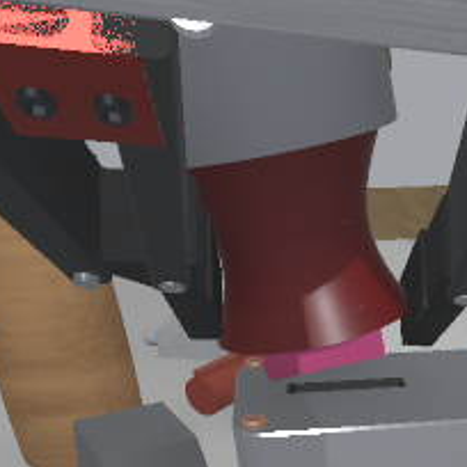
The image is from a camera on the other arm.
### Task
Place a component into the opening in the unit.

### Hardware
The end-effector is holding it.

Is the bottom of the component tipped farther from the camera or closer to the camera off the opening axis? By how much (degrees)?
Farther, 1 degree
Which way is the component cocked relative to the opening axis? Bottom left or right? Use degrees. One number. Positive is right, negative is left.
9
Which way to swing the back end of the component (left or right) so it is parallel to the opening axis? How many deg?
Right, 9 degrees
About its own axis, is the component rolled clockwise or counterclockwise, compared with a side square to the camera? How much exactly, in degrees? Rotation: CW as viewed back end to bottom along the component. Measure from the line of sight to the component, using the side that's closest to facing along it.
Clockwise, 2 degrees
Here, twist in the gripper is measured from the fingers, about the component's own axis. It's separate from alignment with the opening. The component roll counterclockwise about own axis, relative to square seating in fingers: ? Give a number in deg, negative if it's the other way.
0
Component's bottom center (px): (327, 364)
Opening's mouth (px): (346, 385)
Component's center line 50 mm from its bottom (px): (273, 155)
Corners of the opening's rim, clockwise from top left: (286, 383), (402, 377), (406, 386), (287, 393)
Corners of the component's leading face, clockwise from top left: (271, 372), (380, 348), (383, 356), (271, 381)
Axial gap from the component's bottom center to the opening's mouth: 6.1 mm
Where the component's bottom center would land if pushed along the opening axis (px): (328, 386)
